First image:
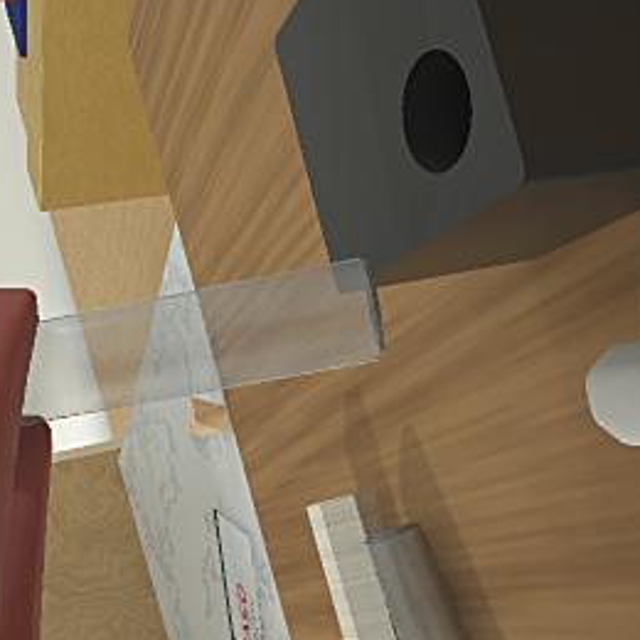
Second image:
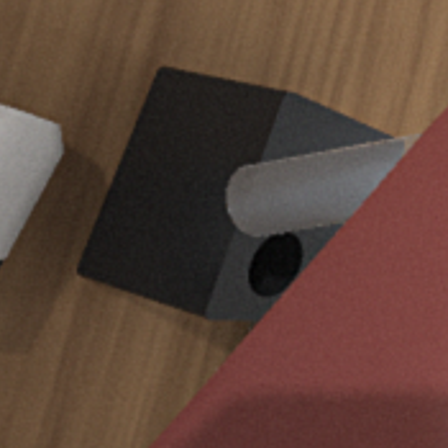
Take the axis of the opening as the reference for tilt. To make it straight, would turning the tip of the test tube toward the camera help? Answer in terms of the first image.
No
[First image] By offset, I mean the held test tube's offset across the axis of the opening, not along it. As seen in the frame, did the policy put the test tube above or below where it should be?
Below
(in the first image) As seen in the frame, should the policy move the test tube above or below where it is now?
Above
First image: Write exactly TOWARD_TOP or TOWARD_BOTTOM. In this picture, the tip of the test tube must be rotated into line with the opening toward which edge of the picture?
TOWARD_BOTTOM
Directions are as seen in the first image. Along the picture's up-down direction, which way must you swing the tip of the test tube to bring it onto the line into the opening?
Downward
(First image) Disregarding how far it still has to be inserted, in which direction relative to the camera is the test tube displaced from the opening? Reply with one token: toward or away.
away
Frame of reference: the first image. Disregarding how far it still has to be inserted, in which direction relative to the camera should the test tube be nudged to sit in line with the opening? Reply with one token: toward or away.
toward
